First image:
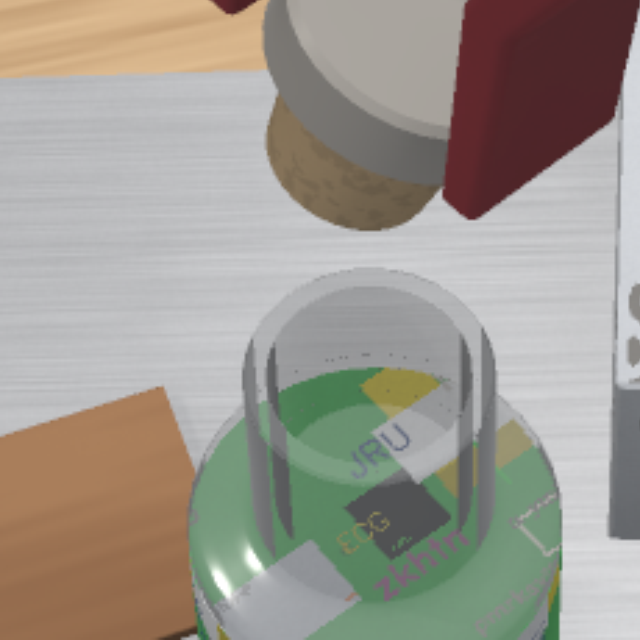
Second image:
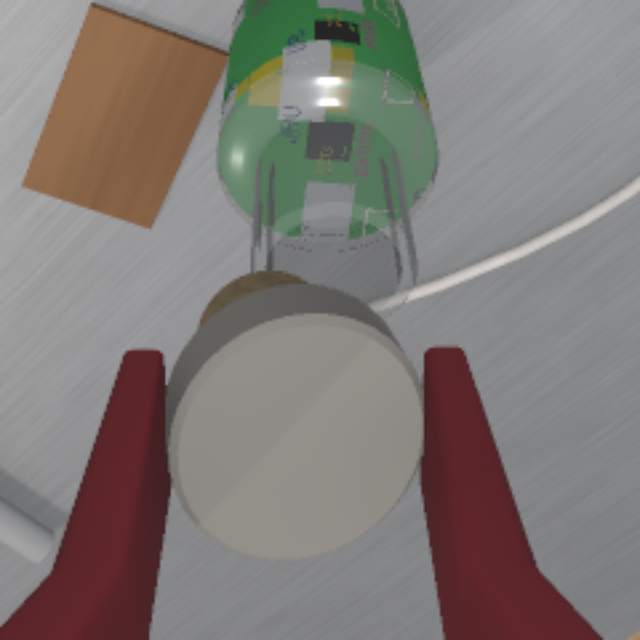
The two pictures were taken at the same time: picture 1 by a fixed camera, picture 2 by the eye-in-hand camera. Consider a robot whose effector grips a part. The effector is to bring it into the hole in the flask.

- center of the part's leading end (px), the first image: (350, 157)
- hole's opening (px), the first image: (369, 373)
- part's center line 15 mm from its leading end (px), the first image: (395, 77)
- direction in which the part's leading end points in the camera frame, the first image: [-0.33, 0.63, 0.70]
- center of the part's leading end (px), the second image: (263, 334)
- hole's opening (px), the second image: (334, 271)
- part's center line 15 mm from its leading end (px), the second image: (284, 390)
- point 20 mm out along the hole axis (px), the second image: (339, 362)
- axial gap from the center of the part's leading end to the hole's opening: 22.6 mm
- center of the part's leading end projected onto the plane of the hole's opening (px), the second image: (267, 233)
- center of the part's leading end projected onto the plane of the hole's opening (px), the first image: (355, 270)

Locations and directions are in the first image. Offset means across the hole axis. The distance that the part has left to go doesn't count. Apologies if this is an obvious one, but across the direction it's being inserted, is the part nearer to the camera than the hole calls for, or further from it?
further

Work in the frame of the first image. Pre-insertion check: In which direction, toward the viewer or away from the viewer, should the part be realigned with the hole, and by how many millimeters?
Toward the viewer, 13.9 mm

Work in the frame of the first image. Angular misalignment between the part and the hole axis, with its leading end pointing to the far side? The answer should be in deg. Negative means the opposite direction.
-2

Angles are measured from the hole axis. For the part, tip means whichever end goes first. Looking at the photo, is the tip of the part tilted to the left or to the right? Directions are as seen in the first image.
To the left.

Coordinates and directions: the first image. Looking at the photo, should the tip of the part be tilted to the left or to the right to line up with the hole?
To the right.

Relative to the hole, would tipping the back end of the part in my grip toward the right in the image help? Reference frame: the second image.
No

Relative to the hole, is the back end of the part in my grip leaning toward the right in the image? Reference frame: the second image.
Yes
